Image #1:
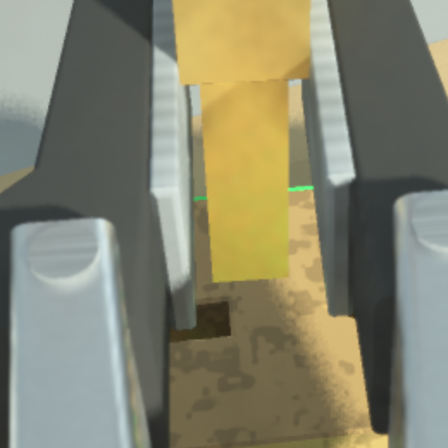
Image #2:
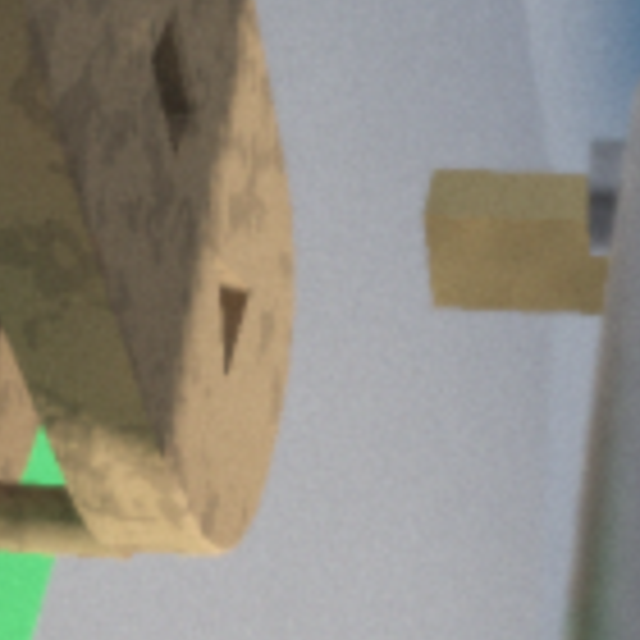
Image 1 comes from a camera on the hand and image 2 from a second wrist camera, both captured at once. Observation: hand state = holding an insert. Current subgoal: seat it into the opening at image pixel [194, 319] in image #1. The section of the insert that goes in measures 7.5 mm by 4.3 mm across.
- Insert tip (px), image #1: (249, 263)
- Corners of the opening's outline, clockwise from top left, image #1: (158, 306), (228, 299), (230, 333), (158, 341)
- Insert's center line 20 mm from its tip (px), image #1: (244, 122)
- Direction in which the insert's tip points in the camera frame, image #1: [-0.01, 0.75, 0.66]
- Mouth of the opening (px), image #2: (176, 88)
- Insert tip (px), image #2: (432, 238)
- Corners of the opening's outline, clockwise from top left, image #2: (174, 12), (197, 114), (179, 164), (154, 60)
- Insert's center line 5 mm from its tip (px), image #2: (514, 242)
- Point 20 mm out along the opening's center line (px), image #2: (491, 91)
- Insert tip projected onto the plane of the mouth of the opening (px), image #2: (173, 234)
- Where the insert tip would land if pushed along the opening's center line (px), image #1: (257, 357)
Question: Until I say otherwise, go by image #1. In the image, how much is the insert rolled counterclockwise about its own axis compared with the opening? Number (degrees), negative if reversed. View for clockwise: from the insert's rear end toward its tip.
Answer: -2
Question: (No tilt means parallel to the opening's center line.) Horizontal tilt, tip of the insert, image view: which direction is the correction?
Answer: Right
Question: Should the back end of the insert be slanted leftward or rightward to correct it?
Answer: It should be slanted leftward.
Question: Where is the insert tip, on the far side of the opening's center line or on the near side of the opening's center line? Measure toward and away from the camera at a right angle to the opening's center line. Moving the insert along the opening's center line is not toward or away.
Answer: Near side
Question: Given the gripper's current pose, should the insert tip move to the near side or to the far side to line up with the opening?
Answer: Far side
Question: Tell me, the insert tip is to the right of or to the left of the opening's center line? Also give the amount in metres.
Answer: 0.0065 m right
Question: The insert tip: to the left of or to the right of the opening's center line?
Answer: Right
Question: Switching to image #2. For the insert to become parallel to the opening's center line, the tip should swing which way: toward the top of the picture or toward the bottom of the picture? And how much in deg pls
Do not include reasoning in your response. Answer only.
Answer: 1° down
